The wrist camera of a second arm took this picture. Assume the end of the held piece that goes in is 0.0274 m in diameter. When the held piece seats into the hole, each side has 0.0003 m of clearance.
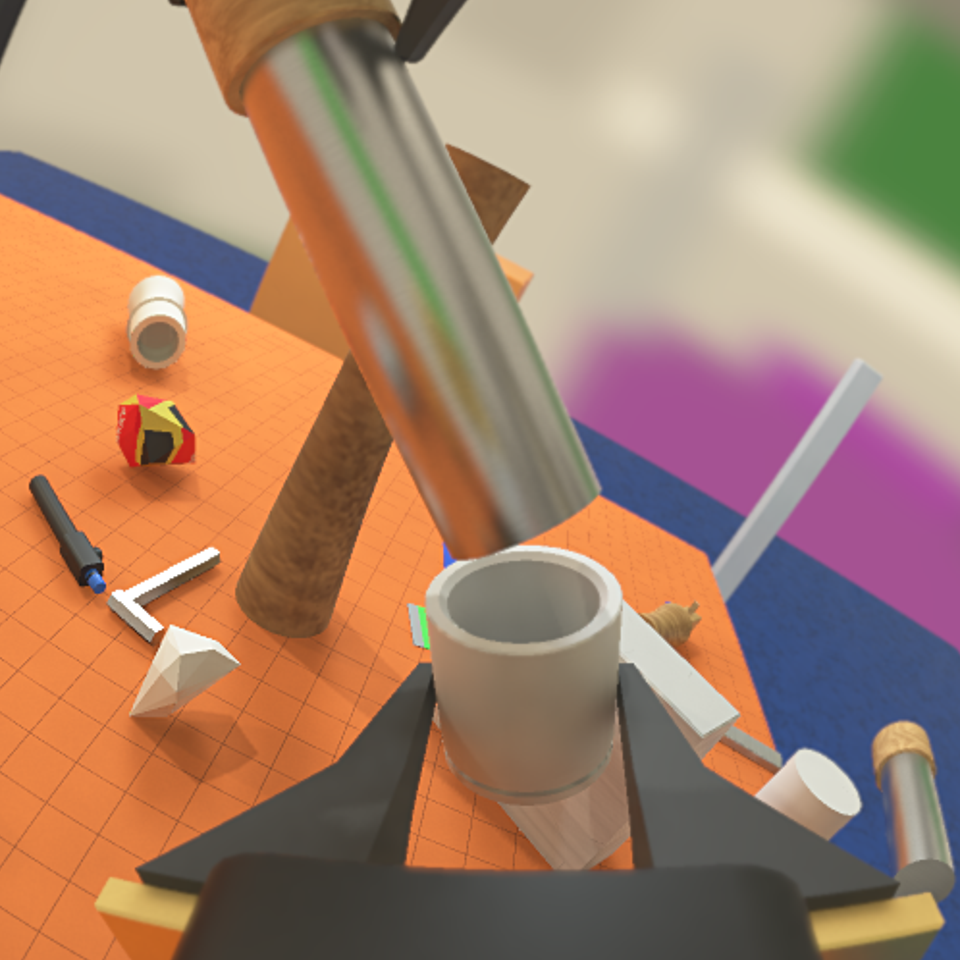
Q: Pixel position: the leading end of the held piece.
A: (525, 520)
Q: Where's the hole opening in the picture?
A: (523, 592)
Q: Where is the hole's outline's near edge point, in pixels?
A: (524, 638)
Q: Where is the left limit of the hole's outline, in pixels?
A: (446, 594)
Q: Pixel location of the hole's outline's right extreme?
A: (600, 590)
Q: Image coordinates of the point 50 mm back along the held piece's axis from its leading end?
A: (397, 245)
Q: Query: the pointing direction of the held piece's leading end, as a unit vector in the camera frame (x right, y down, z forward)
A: [0.40, 0.88, 0.26]
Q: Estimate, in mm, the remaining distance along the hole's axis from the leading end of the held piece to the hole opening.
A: 16.2 mm
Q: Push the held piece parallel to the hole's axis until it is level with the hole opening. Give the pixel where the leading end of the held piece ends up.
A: (527, 601)
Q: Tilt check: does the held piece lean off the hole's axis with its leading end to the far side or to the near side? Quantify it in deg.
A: Near side, 13°
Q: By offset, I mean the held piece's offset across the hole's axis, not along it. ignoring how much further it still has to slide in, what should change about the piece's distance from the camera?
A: make it farther
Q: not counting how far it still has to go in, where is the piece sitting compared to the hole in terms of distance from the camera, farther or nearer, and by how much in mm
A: nearer, 3.0 mm
